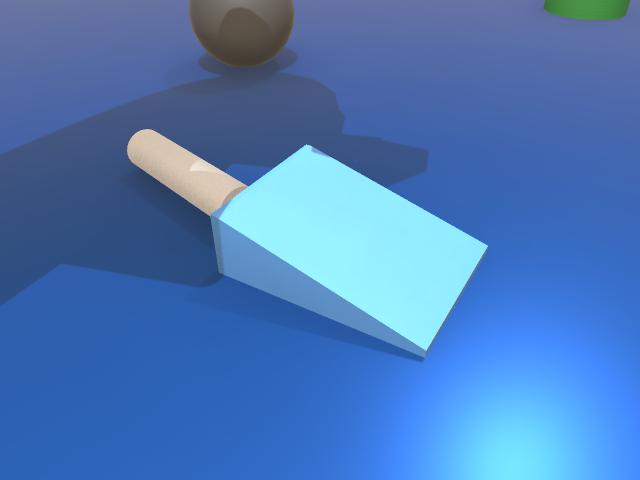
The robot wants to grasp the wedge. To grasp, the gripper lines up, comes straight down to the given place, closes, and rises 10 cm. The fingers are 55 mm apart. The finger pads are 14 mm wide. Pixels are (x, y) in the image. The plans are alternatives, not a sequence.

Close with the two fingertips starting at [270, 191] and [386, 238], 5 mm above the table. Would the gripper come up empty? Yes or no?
Yes

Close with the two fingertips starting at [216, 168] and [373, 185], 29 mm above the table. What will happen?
The fingers miss it, and close on air.

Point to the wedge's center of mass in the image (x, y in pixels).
[331, 235]
